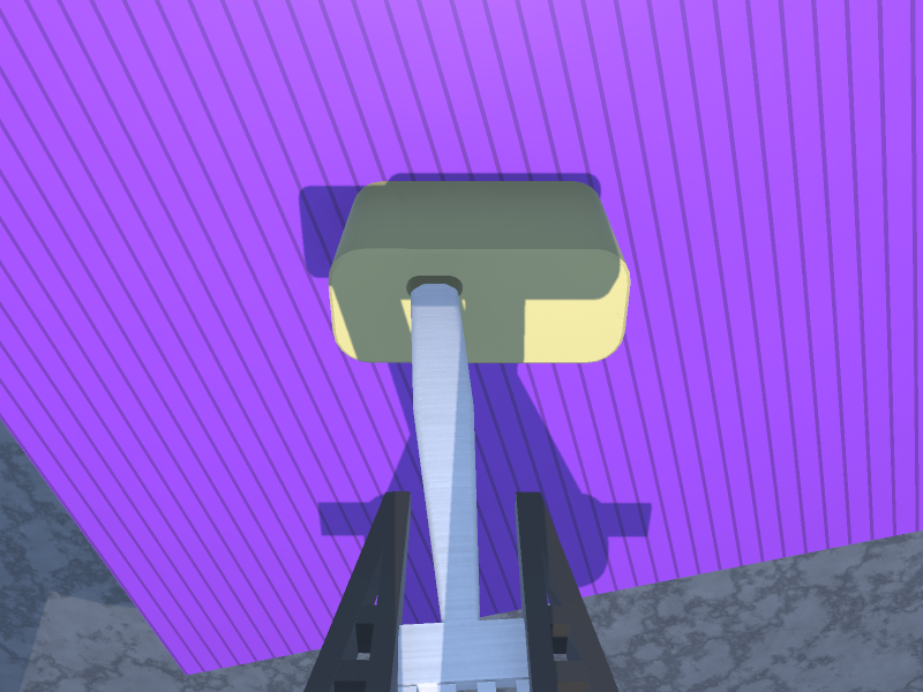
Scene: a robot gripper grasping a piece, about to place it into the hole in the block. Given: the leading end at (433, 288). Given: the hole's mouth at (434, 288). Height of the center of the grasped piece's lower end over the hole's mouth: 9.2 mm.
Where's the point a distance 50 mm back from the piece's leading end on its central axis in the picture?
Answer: (442, 393)
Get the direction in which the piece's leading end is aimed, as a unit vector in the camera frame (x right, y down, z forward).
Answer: [-0.07, -0.51, 0.86]
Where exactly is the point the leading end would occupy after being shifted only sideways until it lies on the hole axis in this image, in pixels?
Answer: (433, 303)
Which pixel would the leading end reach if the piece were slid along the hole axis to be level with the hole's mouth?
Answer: (435, 273)
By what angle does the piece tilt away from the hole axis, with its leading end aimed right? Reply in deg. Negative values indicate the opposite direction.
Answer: -4
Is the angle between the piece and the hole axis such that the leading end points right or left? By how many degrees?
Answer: left, 4 degrees
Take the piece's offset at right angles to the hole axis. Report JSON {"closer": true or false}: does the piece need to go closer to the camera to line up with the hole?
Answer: {"closer": false}
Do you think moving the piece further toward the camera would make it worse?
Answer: Yes
